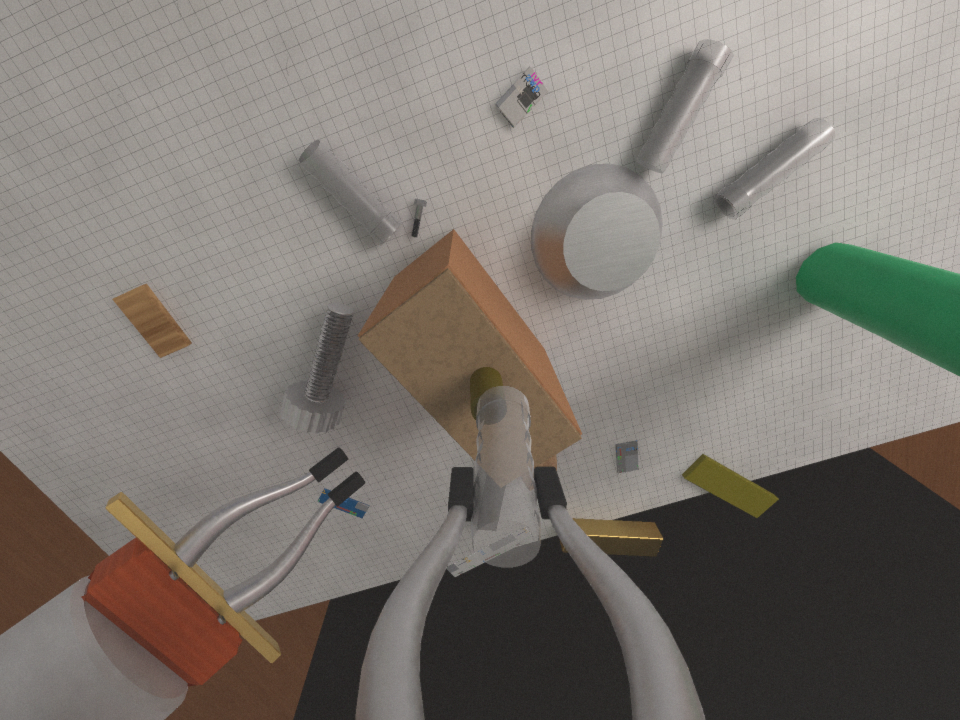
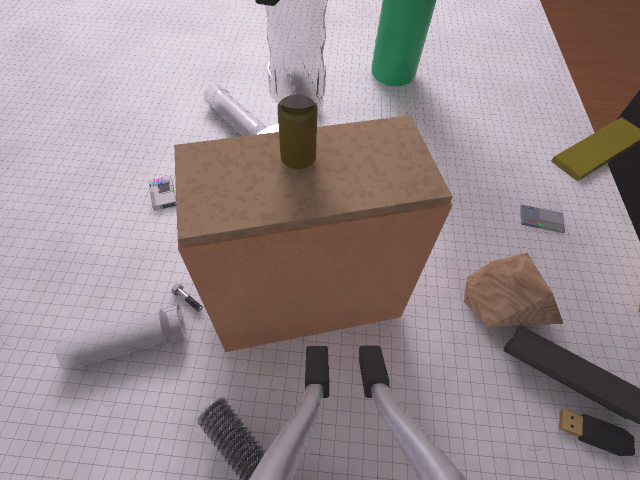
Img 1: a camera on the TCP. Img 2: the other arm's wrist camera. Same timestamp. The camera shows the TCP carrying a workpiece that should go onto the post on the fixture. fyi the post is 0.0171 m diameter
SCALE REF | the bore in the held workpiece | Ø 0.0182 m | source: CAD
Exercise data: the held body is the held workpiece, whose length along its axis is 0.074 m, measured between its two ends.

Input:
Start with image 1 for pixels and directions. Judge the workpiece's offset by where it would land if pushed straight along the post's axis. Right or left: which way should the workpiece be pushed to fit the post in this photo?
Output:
It should be pushed to the left.

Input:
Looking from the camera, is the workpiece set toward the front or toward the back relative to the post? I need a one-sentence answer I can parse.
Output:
It is set toward the front.

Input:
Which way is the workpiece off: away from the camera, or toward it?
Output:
toward

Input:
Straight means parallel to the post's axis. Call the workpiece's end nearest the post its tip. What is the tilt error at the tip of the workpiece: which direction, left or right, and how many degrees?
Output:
Right, 4°

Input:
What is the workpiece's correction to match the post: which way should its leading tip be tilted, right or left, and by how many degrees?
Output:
Left, 4 degrees

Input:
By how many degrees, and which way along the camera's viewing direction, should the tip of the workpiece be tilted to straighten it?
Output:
2° away from the camera

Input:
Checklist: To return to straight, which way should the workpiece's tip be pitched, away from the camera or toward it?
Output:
The tip should be pitched 2° away from the camera.
